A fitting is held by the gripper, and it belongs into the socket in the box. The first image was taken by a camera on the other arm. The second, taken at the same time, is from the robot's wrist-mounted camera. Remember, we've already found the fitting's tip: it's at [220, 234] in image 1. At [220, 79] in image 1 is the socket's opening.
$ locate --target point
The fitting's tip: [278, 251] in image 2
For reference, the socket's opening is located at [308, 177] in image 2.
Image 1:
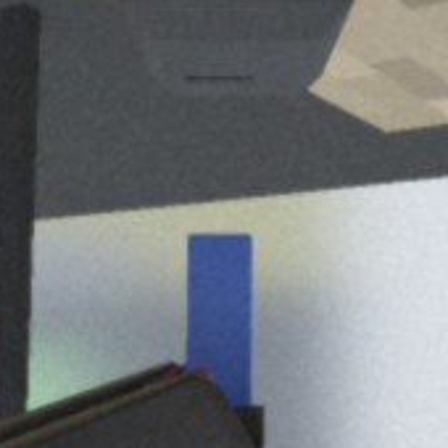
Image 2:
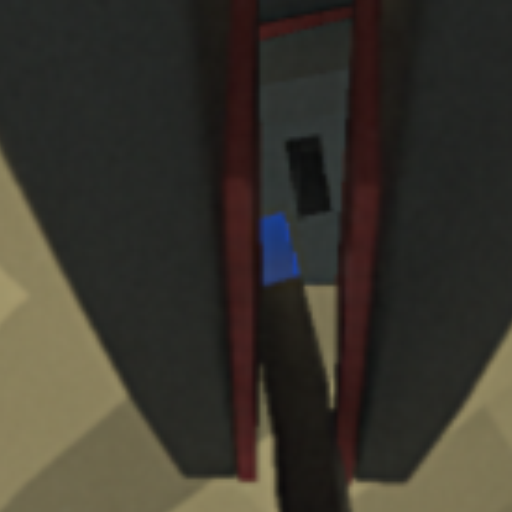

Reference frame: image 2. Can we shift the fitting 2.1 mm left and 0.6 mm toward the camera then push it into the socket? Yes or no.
No. That move goes the wrong way. Swing the fitting's back end 5.0° left, pivoting on its tip. Roll it 4.0° clockwise, as seen from its back end. Move the fitting 2.1 mm right and 0.6 mm toward the camera. Then guide it straight in.

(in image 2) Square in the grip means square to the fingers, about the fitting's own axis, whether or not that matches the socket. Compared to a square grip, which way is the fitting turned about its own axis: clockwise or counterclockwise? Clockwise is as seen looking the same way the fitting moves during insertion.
counterclockwise
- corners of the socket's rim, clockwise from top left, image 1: [184, 76], [255, 76], [254, 81], [185, 81]
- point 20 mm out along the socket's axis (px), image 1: [219, 296]
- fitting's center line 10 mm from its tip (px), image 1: [219, 342]
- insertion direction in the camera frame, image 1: [0.00, -1.00, 0.08]
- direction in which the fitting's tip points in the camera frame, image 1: [0.00, -0.99, 0.17]
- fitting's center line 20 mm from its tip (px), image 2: [295, 365]
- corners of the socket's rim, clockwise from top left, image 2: [284, 142], [318, 135], [331, 212], [298, 218]
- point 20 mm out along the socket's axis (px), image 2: [304, 277]
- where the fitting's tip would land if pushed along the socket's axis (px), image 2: [283, 183]
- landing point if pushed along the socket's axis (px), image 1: [220, 83]

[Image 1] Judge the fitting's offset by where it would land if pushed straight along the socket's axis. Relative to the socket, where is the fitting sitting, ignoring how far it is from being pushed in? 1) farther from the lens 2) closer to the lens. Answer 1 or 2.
1

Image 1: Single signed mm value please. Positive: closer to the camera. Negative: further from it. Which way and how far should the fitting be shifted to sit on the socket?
2.2
